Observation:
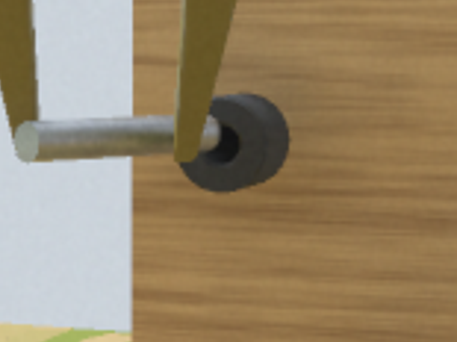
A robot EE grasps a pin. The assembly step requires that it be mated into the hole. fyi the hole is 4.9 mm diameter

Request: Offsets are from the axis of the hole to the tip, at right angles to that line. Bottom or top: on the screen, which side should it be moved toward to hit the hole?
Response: bottom

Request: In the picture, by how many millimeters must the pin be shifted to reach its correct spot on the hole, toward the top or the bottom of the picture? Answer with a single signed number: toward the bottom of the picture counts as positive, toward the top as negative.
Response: +2 mm

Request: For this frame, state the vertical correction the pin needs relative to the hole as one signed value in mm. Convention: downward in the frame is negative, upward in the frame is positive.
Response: -2 mm

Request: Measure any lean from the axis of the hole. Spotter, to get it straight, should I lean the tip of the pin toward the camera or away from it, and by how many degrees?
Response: Away from the camera, 31°

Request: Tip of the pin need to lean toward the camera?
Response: No

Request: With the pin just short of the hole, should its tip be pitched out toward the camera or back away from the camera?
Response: Back away from the camera

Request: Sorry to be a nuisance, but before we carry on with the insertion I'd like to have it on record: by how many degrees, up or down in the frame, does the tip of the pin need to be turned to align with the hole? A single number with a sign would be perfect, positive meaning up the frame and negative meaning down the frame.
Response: +5°

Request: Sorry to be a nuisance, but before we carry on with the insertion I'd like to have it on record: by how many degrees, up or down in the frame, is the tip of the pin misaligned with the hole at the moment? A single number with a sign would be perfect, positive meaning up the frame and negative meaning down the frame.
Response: -5°
